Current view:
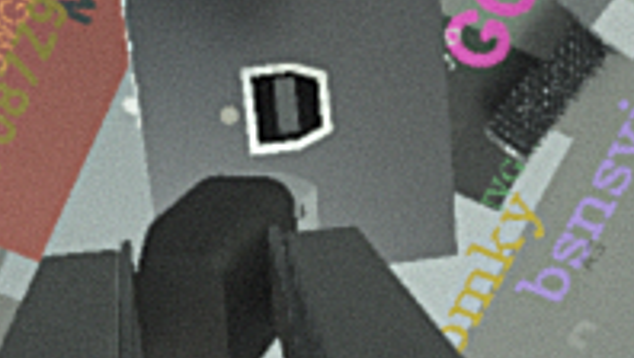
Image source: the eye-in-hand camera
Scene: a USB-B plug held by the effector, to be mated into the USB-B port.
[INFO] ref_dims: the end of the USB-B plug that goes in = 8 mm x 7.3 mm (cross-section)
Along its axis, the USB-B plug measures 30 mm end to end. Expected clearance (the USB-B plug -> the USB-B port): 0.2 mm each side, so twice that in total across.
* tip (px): [282, 211]
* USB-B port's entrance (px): [287, 107]
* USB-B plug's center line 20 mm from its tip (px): [220, 276]
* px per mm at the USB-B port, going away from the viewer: 8.4
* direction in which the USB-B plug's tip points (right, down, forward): [0.28, -0.30, 0.91]
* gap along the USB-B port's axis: 25.7 mm
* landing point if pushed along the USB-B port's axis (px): [260, 134]
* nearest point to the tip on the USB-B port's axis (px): [313, 180]
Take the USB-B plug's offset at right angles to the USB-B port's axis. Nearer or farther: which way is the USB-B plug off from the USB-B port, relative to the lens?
Farther
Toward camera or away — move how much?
2.1 mm toward the camera.
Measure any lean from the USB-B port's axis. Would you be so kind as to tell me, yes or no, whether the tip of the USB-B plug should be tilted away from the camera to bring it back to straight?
No
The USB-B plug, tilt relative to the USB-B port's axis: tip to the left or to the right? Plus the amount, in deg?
19 deg right
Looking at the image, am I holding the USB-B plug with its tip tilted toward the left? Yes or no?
No
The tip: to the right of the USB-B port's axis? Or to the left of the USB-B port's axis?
left
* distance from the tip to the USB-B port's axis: 4.4 mm
